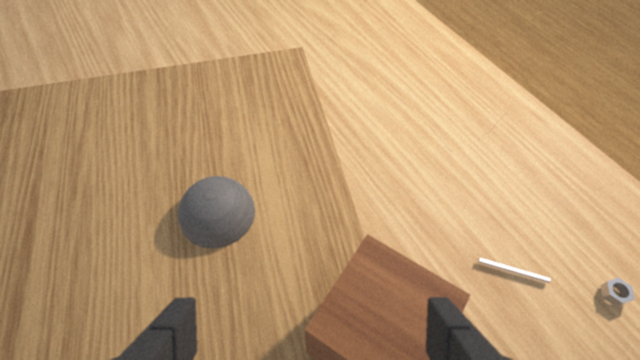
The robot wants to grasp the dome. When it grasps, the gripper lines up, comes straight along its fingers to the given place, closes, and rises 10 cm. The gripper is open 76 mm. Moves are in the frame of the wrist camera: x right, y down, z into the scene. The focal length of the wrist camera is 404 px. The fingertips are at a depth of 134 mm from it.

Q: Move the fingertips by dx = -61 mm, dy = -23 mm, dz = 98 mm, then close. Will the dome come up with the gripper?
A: No.

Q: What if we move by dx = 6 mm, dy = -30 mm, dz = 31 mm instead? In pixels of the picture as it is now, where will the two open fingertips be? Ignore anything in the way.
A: (234, 225) and (420, 225)

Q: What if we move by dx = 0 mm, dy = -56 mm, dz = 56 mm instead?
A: (233, 162) and (394, 163)

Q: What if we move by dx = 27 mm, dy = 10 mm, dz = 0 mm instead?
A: (277, 356) and (505, 355)

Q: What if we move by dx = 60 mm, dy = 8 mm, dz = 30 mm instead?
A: (366, 318) and (552, 318)
